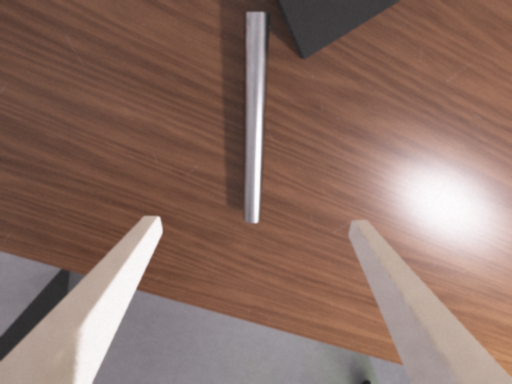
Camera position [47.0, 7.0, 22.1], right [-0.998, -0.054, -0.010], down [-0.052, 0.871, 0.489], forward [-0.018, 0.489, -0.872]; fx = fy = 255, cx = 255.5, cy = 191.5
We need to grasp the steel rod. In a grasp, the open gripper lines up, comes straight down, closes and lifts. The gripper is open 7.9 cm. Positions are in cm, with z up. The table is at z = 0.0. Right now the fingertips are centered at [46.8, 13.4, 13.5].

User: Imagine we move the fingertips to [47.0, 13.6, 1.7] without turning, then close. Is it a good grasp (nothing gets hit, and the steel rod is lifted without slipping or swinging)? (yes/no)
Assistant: no

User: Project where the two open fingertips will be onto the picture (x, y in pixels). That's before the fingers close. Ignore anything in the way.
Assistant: [205, 139] and [301, 141]

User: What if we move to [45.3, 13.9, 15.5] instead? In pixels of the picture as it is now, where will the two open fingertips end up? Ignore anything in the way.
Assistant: [186, 270] and [406, 274]

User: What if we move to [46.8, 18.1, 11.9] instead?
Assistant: [181, 274] and [321, 276]
